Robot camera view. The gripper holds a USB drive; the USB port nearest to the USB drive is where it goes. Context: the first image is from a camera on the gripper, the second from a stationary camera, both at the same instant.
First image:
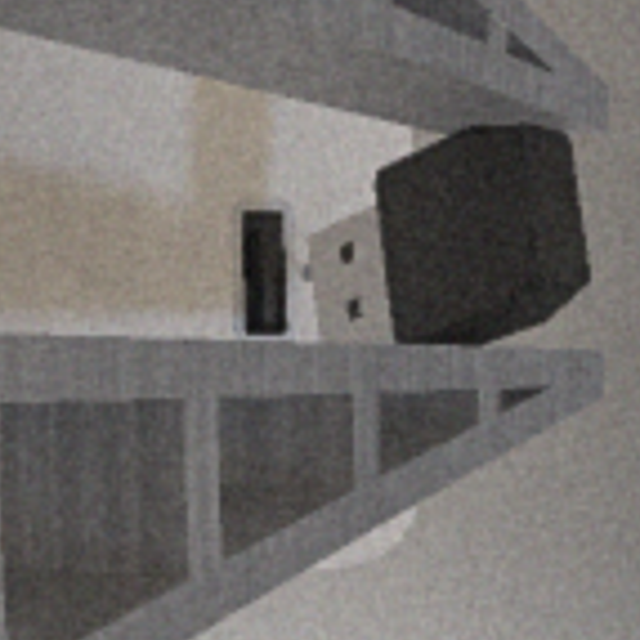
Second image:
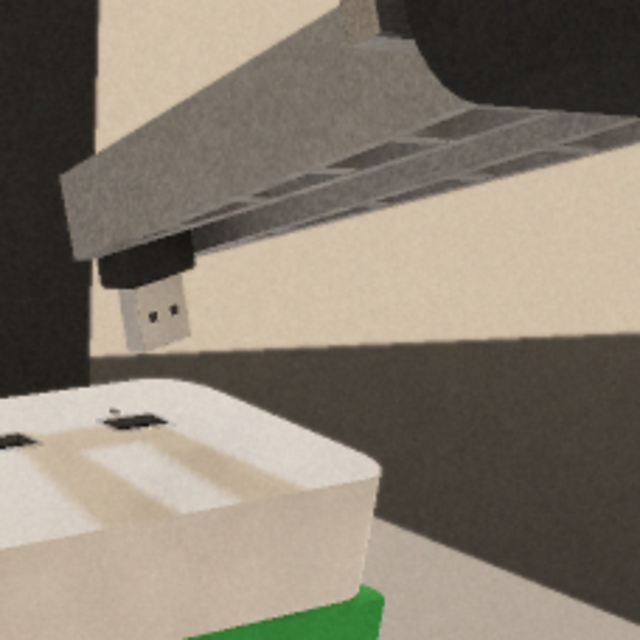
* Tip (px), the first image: (329, 298)
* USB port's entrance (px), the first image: (264, 272)
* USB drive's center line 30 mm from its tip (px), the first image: (554, 205)
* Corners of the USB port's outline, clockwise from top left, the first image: (241, 209), (284, 211), (287, 334), (244, 335)
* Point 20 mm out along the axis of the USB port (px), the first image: (348, 247)
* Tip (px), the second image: (159, 344)
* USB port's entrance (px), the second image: (135, 422)
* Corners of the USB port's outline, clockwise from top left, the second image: (100, 421), (150, 413), (169, 422), (120, 430)
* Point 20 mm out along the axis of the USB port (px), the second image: (153, 313)
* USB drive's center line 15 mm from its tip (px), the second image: (146, 261)
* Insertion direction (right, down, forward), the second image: [-0.16, 0.97, 0.19]
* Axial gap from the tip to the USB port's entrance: 0.0137 m
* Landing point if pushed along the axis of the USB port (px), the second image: (147, 418)
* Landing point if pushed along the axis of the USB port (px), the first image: (273, 313)
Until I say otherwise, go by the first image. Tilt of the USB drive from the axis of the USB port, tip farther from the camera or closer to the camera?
Closer
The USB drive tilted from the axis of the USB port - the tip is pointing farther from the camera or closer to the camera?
Closer
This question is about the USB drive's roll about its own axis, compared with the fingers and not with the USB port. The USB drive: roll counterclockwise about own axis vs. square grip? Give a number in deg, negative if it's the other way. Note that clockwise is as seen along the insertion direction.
-1.4
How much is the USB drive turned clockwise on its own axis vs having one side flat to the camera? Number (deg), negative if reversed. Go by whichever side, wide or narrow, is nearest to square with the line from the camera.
19.4
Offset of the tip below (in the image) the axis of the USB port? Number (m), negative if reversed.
0.0042
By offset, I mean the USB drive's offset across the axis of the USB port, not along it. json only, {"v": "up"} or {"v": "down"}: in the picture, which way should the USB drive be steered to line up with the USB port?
{"v": "up"}
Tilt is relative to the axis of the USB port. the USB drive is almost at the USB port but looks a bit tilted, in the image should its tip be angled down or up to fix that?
its tip should be angled up.
